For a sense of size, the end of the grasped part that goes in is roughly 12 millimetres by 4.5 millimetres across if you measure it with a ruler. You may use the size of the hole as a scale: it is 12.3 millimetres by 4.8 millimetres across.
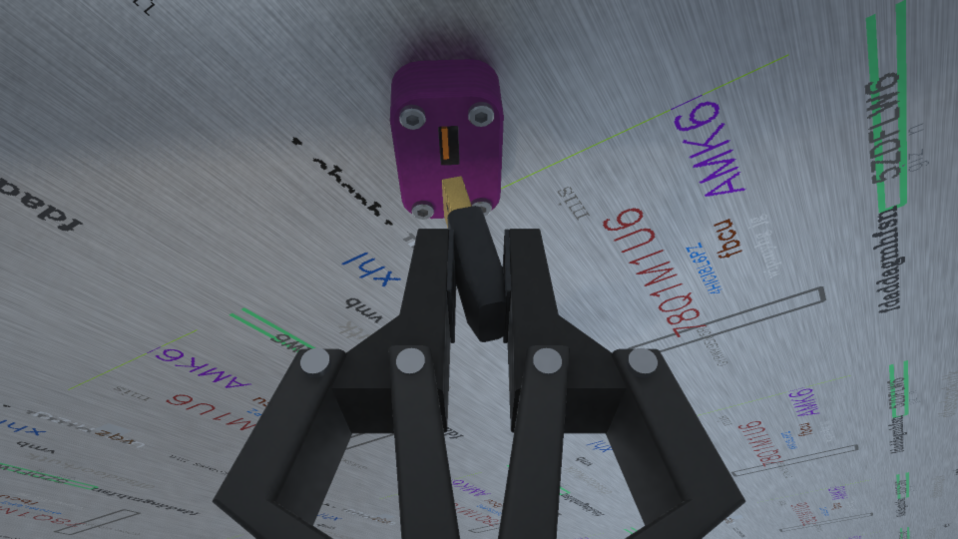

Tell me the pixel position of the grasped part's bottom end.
(452, 196)

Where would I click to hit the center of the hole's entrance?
(449, 146)

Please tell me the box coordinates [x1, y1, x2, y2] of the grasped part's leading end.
[441, 175, 463, 216]

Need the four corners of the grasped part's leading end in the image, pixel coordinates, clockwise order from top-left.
(441, 178), (461, 175), (463, 213), (444, 216)

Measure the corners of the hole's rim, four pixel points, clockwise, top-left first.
(437, 126), (458, 125), (459, 164), (440, 165)

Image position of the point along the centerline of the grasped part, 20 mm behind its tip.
(474, 265)

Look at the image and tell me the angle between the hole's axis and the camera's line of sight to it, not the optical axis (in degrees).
41

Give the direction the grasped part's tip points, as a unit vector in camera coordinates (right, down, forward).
[-0.25, -0.77, 0.59]

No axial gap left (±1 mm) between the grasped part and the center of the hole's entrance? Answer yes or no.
No

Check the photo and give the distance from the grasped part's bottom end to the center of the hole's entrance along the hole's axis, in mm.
18.1

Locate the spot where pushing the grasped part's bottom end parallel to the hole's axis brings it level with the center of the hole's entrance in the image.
(449, 142)

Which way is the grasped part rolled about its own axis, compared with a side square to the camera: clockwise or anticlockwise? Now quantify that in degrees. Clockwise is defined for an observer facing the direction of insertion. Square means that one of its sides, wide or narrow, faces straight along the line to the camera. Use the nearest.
10° clockwise

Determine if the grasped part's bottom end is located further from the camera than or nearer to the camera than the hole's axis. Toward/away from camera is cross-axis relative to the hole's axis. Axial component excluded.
Nearer

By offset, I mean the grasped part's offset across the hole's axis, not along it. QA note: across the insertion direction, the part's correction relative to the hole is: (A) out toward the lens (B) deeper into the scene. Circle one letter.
B

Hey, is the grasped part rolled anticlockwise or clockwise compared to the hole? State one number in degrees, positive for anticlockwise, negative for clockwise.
0

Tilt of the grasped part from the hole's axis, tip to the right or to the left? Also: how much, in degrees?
11° left
